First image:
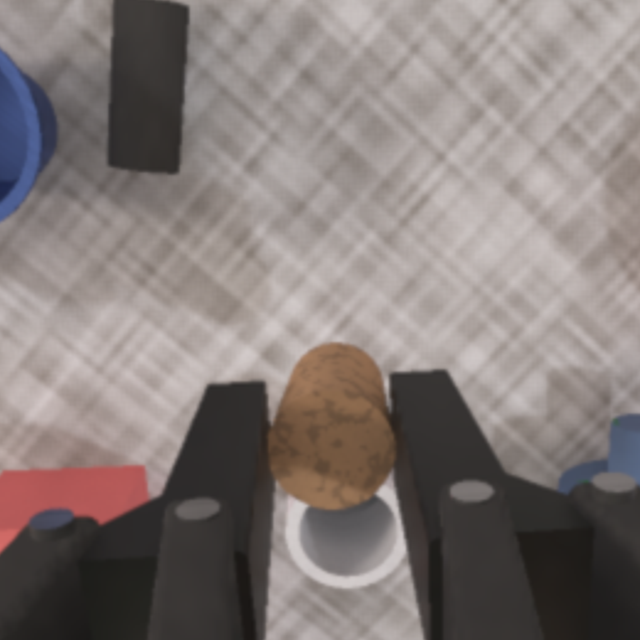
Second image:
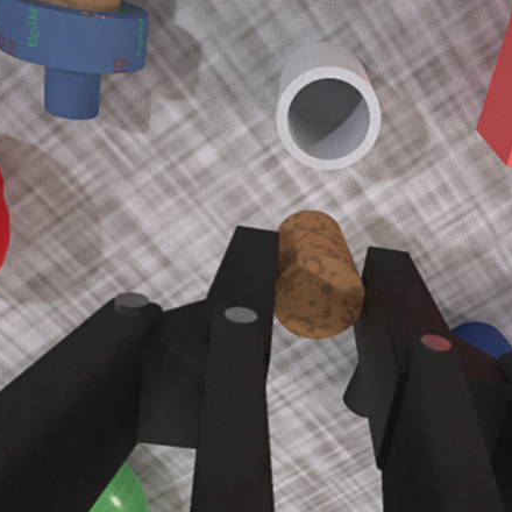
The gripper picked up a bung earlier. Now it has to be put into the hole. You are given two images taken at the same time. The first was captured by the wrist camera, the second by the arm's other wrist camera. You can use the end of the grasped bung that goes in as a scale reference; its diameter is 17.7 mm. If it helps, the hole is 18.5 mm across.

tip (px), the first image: (336, 387)
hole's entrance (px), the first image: (348, 532)
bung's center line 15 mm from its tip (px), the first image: (333, 418)
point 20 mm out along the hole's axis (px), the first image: (350, 584)
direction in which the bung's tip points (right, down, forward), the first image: [0.01, -0.35, 0.94]
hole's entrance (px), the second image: (328, 120)
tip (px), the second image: (309, 242)
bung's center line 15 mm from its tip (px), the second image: (313, 270)
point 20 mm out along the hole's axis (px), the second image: (333, 147)
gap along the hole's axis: 3 mm
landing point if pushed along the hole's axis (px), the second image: (309, 237)
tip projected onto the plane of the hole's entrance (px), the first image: (336, 383)
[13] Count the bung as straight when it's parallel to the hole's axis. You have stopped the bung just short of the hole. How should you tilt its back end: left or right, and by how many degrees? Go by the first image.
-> Right, 2°
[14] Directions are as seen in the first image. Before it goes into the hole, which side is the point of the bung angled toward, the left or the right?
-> It's angled toward the right.
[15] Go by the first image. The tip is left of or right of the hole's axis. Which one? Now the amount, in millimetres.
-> 1 mm left
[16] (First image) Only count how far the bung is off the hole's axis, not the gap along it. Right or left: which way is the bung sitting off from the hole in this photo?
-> left
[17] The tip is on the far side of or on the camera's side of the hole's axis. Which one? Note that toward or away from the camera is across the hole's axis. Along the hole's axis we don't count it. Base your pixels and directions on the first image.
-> camera's side
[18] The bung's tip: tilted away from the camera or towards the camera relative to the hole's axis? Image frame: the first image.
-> towards
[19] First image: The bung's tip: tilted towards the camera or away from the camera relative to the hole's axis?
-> towards
